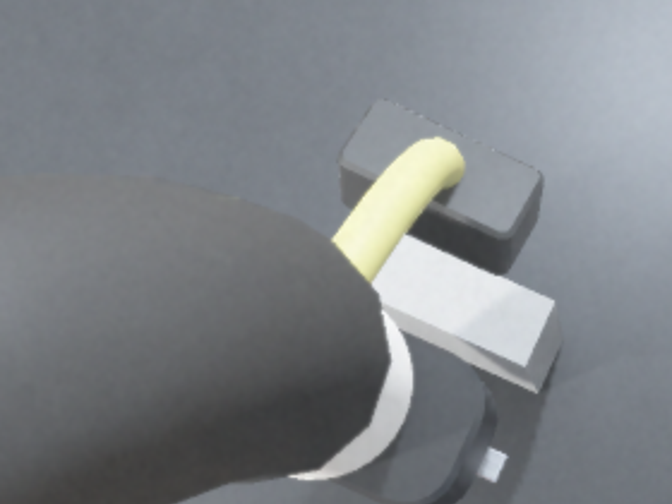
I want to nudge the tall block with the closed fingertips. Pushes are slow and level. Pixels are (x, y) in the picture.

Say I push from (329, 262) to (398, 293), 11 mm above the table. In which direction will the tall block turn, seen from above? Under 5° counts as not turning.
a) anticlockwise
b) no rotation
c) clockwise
b
